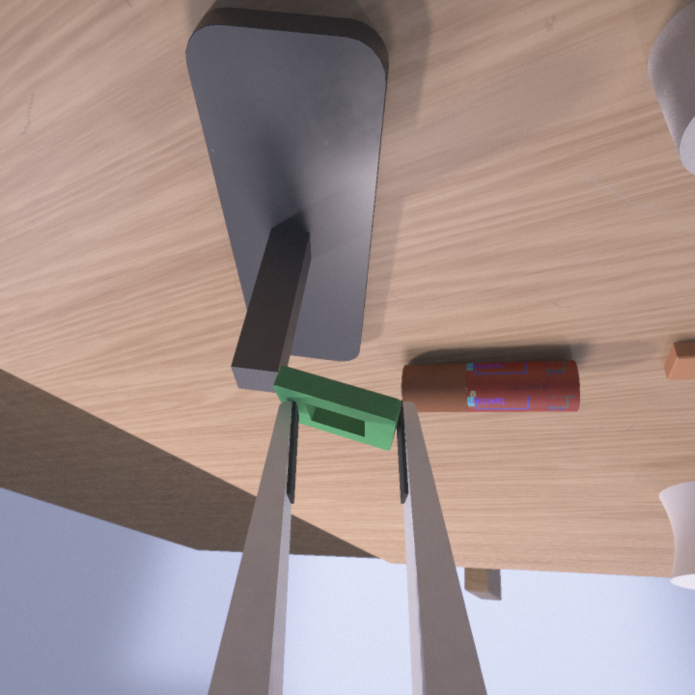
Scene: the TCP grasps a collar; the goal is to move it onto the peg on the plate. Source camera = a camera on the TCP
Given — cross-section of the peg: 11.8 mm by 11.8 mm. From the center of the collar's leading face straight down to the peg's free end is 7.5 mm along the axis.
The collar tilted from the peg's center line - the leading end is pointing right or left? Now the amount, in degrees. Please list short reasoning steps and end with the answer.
Leading end at (342, 401)
10 mm back along its center line: (328, 442)
If it were straight, that would be at (336, 442)
The difference has a component of 7.3 px left
At about 4.48 px/mm, that's 7.3 / 4.48 = 1.6 mm
Its back end leans asin(1.6 / 10) = 9° that way, so its leading end points right
Answer: 9° right
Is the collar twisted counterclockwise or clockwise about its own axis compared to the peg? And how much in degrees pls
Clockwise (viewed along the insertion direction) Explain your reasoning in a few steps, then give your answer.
Across its leading end, its midline runs from (289, 385) to (398, 418)
Matched to the peg, that would run from (288, 385) to (398, 418)
So it's rolled about 2° counterclockwise
Answer: 2° counterclockwise
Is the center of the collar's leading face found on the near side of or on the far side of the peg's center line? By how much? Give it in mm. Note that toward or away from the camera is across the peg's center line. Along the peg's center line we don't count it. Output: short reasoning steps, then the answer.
Leading end at (342, 401), peg at (257, 380)
Gap along the axis ≈ 7.5 mm
Pushed straight on, it lands at (346, 373)
Its miss has a component of 23.8 px to the near side
Scale that way ≈ 1.86 px/mm
Offset = 23.8 / 1.86 = 12.8 mm
Answer: 12.8 mm to the near side
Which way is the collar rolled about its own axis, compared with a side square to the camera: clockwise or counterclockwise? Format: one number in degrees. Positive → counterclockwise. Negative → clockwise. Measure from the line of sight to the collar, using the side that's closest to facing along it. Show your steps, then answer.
Across its leading end, its midline runs from (289, 385) to (398, 418)
Square to the camera, that would run from (288, 383) to (397, 420)
So it's rolled about 8° counterclockwise
Answer: 8
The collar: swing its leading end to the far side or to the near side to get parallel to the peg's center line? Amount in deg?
10° to the far side
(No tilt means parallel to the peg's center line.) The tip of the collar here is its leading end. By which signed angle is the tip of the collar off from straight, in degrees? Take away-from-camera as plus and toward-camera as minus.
-10°
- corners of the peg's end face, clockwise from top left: (230, 366), (277, 372), (281, 393), (238, 388)
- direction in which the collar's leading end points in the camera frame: [0.31, -0.87, 0.39]
